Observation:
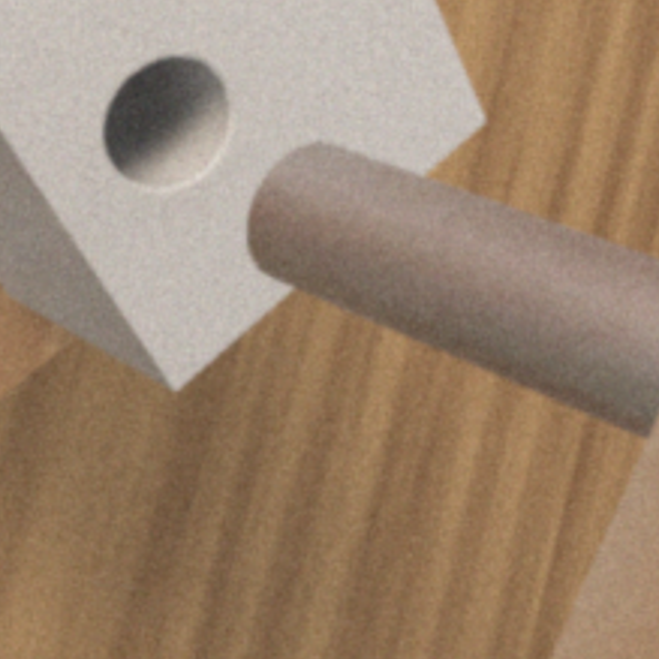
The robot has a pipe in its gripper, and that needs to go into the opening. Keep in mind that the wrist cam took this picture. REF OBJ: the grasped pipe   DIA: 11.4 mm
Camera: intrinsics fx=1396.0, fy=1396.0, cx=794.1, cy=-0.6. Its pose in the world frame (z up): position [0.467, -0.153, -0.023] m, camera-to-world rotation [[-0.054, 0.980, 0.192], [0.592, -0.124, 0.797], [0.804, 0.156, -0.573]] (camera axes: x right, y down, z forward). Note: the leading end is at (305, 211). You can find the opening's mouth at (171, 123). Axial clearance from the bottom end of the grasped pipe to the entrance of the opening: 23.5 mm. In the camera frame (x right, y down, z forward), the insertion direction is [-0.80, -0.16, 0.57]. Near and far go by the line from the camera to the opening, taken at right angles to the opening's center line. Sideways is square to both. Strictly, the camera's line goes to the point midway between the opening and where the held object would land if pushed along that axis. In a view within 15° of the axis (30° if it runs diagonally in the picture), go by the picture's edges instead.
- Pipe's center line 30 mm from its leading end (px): (603, 327)
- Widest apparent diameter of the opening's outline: 139 px
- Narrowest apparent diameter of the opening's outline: 116 px
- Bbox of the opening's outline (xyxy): [106, 58, 232, 188]
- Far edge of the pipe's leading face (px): (351, 228)
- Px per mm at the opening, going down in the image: 11.4
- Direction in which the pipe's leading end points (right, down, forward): [-0.86, -0.20, 0.47]
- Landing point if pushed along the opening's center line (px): (147, 147)
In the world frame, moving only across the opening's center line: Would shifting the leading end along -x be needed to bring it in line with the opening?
Yes
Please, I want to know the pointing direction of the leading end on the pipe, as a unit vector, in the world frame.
[-0.06, -0.11, -0.99]
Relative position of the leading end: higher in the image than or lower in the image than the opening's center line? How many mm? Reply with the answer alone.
Lower, 3 mm
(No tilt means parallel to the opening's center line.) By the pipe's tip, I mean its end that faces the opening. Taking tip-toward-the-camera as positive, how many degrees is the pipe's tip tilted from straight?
7 degrees
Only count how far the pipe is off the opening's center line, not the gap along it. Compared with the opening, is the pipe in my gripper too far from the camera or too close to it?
It's too close to the camera.
